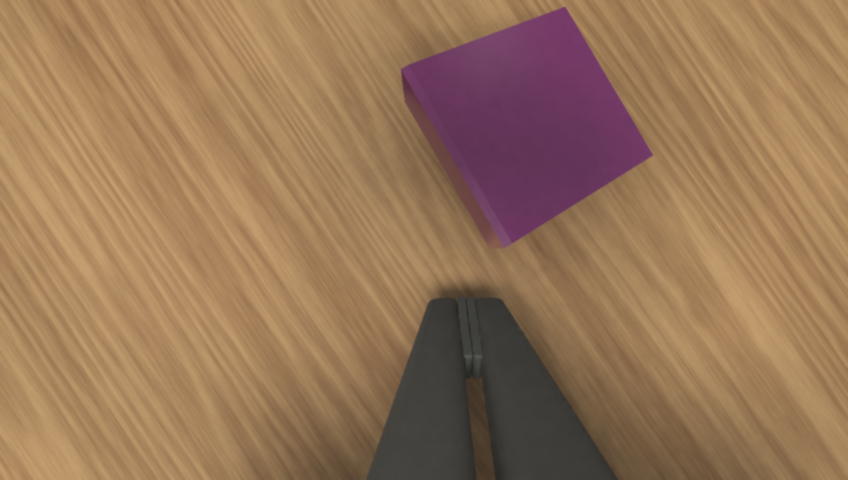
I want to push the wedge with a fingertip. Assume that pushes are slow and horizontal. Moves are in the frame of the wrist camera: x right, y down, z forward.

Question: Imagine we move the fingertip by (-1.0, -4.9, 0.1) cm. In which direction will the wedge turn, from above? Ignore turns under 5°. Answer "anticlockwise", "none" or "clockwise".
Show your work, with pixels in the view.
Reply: The push goes from (464, 306) to (423, 107).
In the view, it goes mostly up.
The center of mass is at (511, 133).
The push's line passes left of the center of mass.
Pushing up, left of the center of mass, turns it clockwise.
Answer: clockwise
